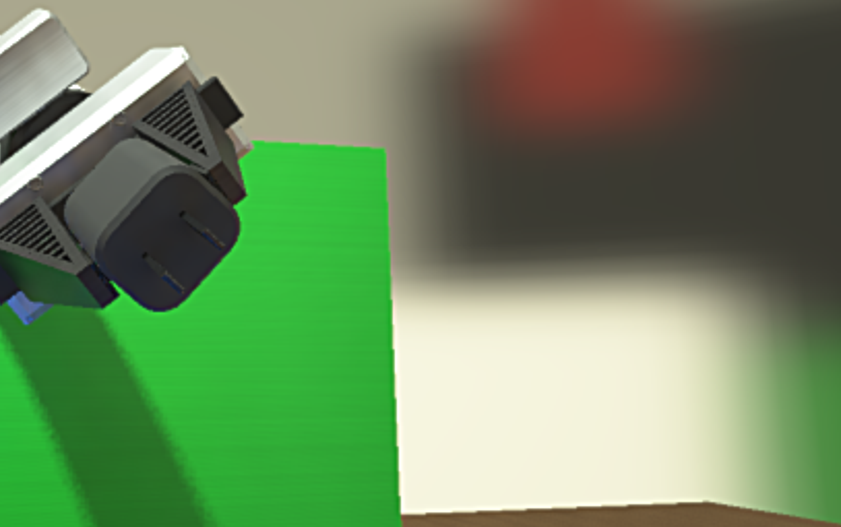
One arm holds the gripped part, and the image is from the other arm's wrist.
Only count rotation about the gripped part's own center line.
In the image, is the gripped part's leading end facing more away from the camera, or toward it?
Toward
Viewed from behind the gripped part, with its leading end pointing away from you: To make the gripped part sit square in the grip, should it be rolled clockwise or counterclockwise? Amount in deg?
Counterclockwise, 10.2°
